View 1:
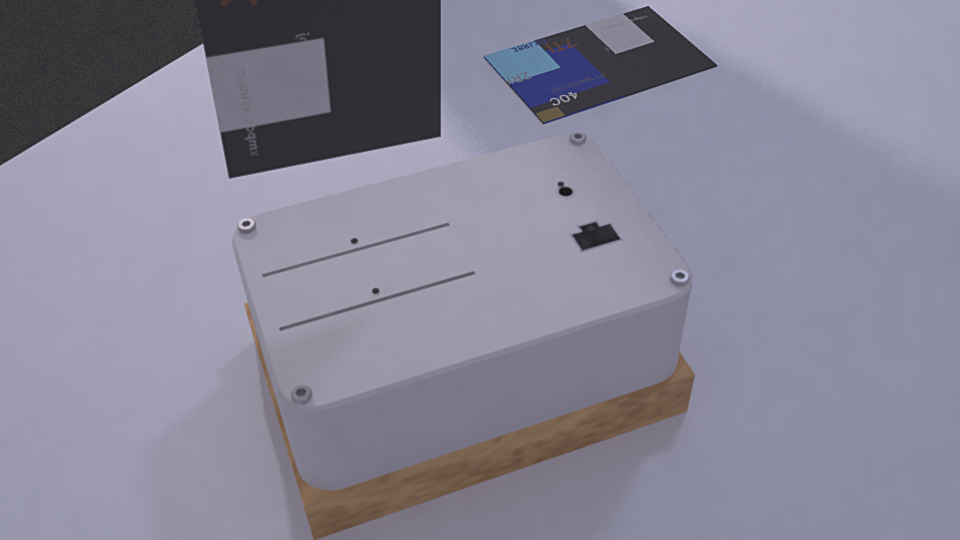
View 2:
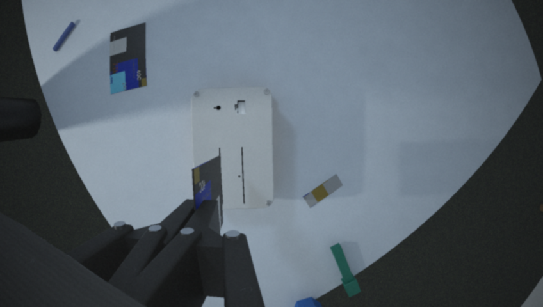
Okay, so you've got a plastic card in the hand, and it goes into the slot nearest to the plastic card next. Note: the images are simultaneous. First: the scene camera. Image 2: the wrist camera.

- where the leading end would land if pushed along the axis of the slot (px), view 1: (354, 262)
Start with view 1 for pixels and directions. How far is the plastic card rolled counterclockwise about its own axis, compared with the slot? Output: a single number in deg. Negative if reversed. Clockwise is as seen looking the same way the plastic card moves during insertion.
-1
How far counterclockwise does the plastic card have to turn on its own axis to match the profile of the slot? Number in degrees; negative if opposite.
1
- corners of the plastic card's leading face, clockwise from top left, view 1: (234, 176), (434, 136), (435, 138), (234, 178)
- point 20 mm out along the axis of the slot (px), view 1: (349, 195)
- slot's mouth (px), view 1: (357, 249)
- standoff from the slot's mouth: 37.8 mm
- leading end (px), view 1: (337, 156)
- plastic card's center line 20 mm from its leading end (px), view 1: (331, 89)
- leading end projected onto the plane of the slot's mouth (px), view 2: (226, 179)
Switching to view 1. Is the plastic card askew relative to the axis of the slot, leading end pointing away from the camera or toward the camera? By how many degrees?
1° toward
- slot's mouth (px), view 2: (220, 176)
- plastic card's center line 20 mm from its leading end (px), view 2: (217, 195)
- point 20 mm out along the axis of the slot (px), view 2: (218, 181)
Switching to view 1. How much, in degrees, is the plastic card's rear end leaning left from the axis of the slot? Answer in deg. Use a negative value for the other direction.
-3
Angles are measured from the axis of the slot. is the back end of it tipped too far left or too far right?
right
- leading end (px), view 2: (221, 189)
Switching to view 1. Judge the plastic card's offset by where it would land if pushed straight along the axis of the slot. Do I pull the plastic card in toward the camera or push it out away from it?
Push it out away from the camera, 5.1 mm.
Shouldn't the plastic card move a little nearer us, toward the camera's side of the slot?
No
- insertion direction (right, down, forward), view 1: [0.02, 0.69, 0.72]
